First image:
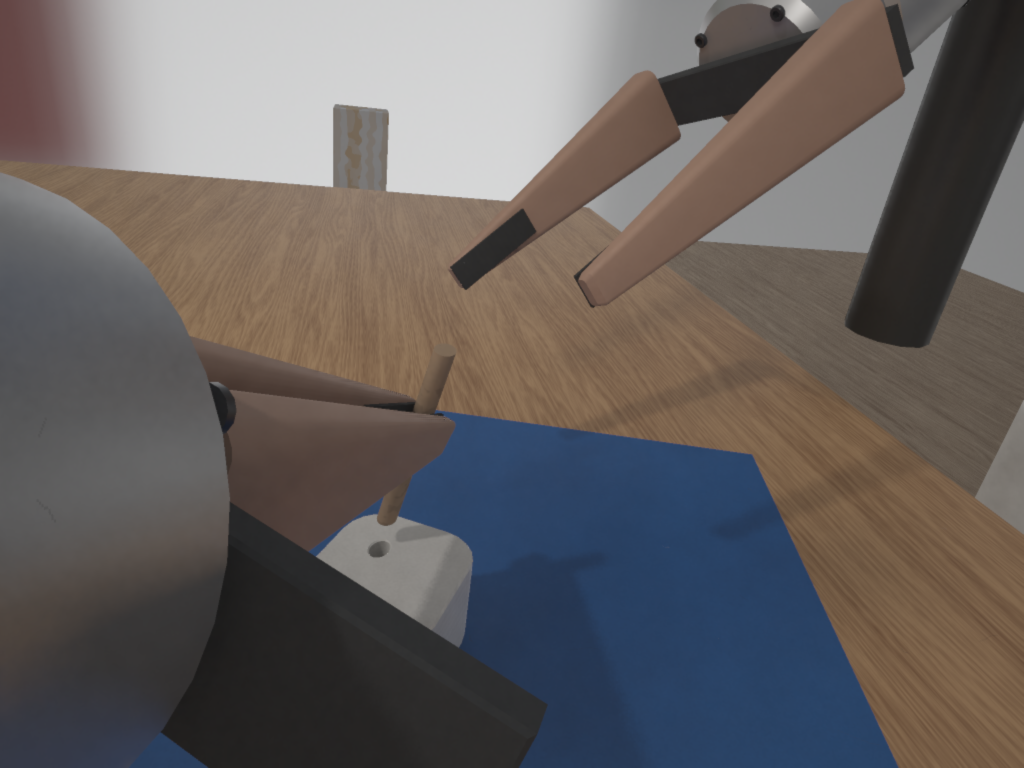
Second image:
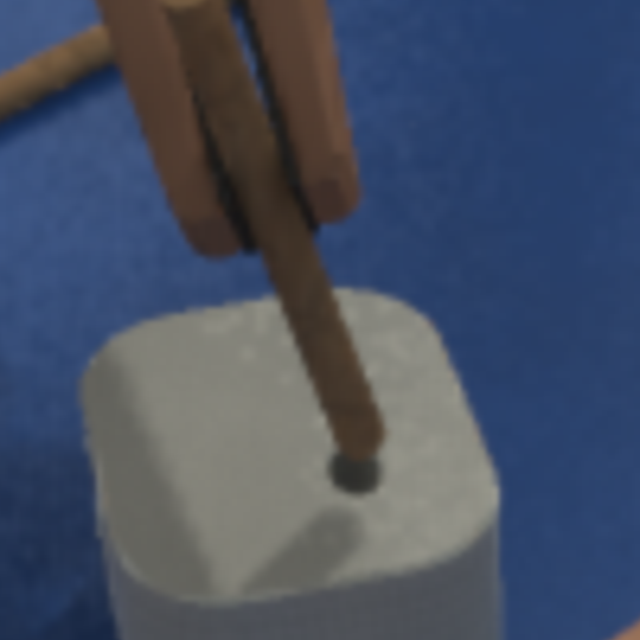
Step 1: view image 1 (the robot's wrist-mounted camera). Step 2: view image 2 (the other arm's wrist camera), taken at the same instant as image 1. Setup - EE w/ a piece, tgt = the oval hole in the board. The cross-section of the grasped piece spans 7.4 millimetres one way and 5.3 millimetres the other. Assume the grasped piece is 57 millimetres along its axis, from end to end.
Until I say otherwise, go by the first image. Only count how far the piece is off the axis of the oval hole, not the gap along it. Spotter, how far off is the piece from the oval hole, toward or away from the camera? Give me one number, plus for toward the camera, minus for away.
-4 mm
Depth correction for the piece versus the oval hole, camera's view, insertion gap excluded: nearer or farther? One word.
nearer
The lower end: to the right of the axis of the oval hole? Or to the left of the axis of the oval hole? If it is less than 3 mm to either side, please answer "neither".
neither
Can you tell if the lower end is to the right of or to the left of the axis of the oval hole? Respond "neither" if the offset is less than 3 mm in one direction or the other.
neither
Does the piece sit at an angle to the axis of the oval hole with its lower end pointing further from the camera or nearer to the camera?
further
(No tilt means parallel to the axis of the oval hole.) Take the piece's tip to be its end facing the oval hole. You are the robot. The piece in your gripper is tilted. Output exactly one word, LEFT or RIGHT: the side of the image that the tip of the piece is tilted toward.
LEFT
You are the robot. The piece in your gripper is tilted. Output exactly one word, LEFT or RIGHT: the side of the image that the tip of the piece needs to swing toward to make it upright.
RIGHT
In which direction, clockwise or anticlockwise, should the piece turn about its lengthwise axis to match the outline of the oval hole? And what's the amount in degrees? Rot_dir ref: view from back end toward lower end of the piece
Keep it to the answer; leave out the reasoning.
anticlockwise, 4°
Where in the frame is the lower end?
(387,517)
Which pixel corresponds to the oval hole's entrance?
(379,548)
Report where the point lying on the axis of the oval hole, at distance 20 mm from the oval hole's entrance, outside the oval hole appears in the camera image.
(381,490)
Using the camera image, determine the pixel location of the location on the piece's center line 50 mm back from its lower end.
(437,373)
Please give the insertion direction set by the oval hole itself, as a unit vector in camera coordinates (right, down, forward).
[-0.11, 0.89, 0.44]
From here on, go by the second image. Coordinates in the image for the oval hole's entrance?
(354,468)
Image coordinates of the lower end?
(360,434)
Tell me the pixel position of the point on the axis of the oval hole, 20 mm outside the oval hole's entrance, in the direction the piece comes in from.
(345,317)
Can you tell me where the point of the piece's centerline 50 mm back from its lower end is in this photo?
(209,46)
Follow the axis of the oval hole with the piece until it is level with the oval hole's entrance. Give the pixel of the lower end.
(364,493)
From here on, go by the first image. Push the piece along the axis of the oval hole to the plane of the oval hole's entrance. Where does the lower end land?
(386,540)
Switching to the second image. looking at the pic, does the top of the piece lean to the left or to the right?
left
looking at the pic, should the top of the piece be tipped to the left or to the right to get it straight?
right
